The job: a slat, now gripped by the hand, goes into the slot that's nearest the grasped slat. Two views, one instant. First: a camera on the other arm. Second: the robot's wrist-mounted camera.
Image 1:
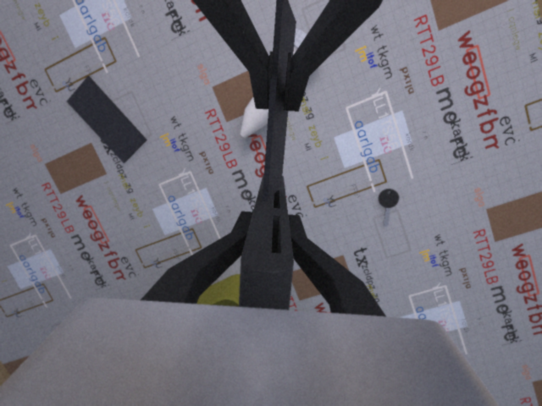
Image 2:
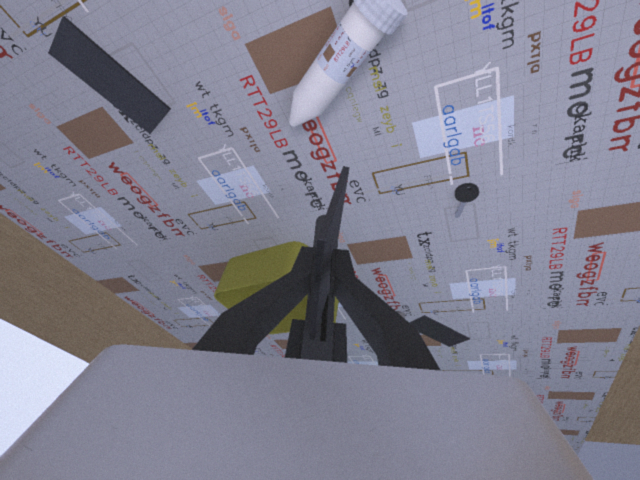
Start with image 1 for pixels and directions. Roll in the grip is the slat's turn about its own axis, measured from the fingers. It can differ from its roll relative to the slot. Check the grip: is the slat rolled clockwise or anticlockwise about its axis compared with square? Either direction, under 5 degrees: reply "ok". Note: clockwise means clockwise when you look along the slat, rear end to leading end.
Clockwise
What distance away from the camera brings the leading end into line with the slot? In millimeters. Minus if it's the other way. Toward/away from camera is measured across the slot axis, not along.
1.6
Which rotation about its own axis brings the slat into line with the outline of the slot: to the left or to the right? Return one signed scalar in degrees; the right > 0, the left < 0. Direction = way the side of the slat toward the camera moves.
11.0
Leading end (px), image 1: [272, 192]
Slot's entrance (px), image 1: [276, 197]
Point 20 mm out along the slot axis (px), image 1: [279, 166]
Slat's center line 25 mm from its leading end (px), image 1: [276, 151]
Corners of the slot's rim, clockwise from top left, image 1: [274, 189], [279, 189], [279, 208], [273, 207]
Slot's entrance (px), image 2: [325, 308]
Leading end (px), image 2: [321, 308]
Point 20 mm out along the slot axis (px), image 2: [326, 293]
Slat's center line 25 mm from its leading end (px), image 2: [323, 288]
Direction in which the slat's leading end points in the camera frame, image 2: [-0.07, 0.60, 0.80]
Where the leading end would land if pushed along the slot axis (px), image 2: [320, 310]
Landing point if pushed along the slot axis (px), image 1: [272, 198]
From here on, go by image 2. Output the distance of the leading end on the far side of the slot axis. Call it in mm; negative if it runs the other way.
-1.7
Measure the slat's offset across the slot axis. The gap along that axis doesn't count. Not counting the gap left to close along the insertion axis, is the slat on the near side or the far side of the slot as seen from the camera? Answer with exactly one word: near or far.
near
